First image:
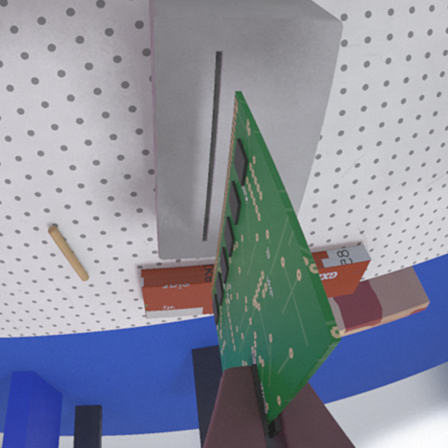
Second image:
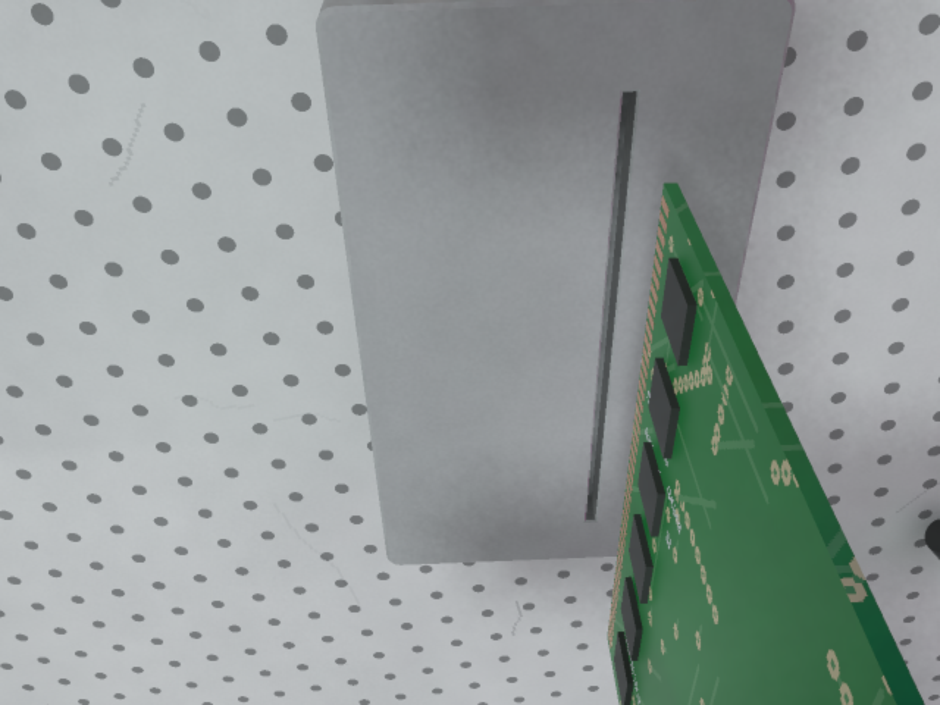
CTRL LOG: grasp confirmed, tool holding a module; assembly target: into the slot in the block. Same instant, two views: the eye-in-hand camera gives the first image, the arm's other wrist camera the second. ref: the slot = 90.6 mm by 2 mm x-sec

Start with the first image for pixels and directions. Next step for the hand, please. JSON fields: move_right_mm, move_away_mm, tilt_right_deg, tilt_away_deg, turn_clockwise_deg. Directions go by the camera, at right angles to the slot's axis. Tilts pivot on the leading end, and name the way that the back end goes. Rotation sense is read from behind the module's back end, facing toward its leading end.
{"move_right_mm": -0.1, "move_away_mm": 0.1, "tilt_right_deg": 0, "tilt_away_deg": 0, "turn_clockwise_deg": 0}
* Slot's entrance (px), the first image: [211, 163]
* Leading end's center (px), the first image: [223, 213]
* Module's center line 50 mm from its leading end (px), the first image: [253, 352]
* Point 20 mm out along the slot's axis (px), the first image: [220, 199]
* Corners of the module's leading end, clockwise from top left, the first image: [234, 97], [240, 97], [214, 286], [211, 286]
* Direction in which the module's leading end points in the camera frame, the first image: [-0.03, -0.62, 0.78]
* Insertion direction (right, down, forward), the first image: [-0.03, -0.62, 0.78]
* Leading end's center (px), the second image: [634, 458]
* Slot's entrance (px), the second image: [606, 347]
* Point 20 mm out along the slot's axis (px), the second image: [626, 426]
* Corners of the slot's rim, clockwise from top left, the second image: [622, 105], [636, 105], [596, 515], [586, 515]
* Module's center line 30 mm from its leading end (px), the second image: [678, 635]
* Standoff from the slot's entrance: 26.7 mm
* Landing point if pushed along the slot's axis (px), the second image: [606, 347]
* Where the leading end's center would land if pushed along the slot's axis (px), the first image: [211, 163]
